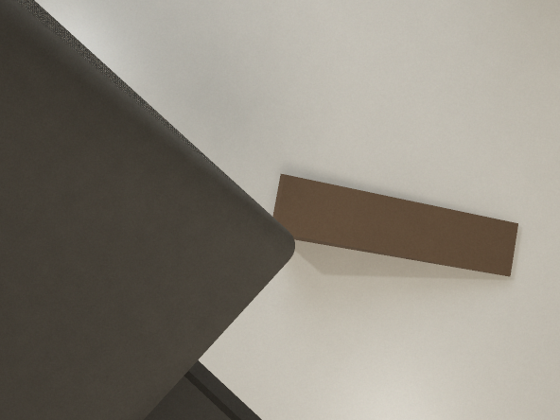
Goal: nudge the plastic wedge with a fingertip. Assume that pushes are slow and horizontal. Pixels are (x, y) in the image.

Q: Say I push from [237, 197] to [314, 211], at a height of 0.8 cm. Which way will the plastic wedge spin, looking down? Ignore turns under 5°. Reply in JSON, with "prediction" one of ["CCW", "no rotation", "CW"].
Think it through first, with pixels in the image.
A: In the image, it goes mostly right.
The center of mass is at [366, 223].
The push's line passes through the center of mass.
Pushing right, through the center of mass, slides it with almost no turn.
Answer: {"prediction": "no rotation"}
